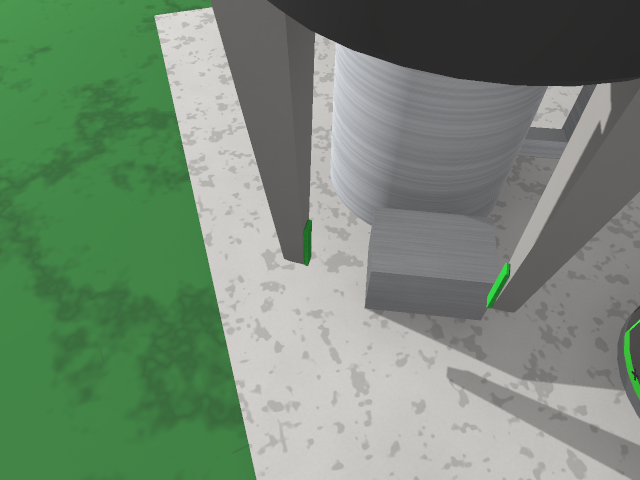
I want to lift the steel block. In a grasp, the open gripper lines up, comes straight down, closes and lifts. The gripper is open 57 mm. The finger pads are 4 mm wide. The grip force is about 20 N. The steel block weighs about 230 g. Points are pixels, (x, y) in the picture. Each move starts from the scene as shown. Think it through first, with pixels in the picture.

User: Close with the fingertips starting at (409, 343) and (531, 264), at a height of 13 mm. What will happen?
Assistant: Way in: clear.
The fingers overlap it by 11 mm from their tips.
They meet a corner or a slope.
That's too steep for friction to hold.
Answer: It slips out as the fingers close.

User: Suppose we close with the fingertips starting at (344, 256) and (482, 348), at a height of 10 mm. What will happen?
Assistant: Way in: clear.
The fingers overlap it by 14 mm from their tips.
They meet a corner or a slope.
That's too steep for friction to hold.
Answer: It slips out as the fingers close.
